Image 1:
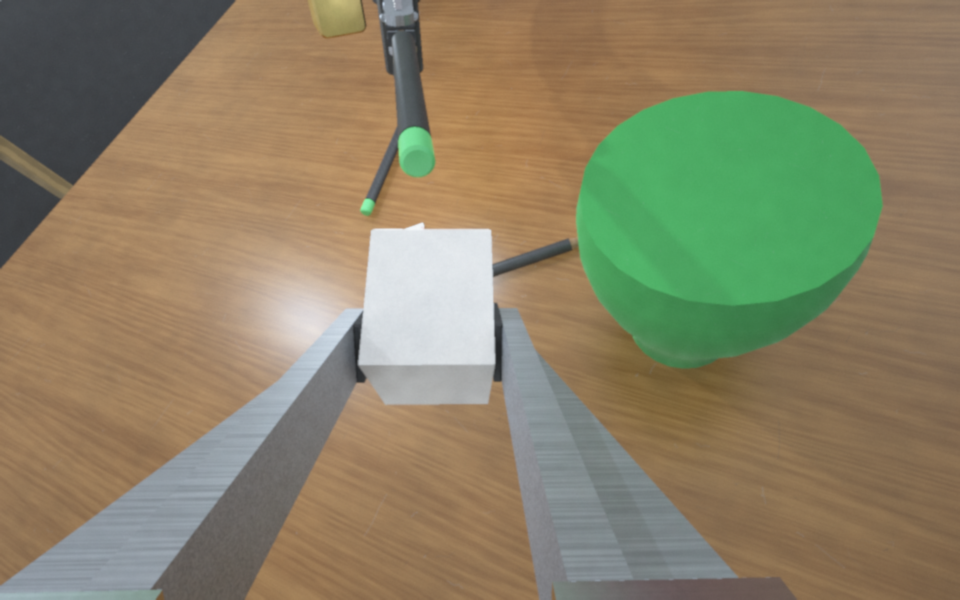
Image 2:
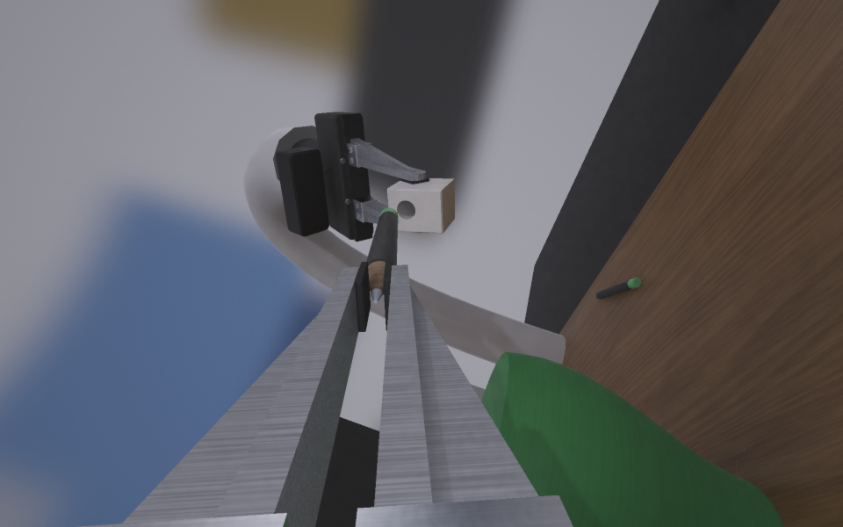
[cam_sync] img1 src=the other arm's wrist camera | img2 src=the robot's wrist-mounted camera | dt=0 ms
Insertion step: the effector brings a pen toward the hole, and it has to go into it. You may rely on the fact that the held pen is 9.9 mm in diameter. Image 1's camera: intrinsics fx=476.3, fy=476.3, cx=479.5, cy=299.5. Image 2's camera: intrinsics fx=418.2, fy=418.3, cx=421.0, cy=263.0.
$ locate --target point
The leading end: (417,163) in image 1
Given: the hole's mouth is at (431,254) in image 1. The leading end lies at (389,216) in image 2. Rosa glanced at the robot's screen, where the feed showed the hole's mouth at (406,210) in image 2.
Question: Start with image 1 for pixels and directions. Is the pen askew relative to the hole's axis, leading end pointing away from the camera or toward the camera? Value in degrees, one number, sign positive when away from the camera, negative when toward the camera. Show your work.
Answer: Leading end at (417,163)
50 mm back along its center line: (409,94)
If it were straight, that would be at (424,41)
The difference has a component of 46.3 px away from the camera
At about 2.55 px/mm, that's 46.3 / 2.55 = 18.2 mm
Its tail end leans asin(18.2 / 50) = 21° that way, so its leading end points toward the camera
Answer: -21
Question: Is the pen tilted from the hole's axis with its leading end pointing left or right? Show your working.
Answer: Leading end at (417,163)
50 mm back along its center line: (409,94)
If it were straight, that would be at (424,41)
The difference has a component of 13.6 px left
At about 3.01 px/mm, that's 13.6 / 3.01 = 4.5 mm
Its tail end leans asin(4.5 / 50) = 5° that way, so its leading end points right
Answer: right
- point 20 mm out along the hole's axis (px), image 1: (433,189)
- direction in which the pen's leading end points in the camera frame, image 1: [0.15, 0.69, -0.71]
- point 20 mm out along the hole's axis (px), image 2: (394,219)
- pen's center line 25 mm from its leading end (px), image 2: (387,224)
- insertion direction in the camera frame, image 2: [0.30, -0.39, 0.87]
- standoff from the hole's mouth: 29.6 mm
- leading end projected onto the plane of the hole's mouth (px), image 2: (407,202)
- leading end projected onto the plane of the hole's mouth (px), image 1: (413,256)
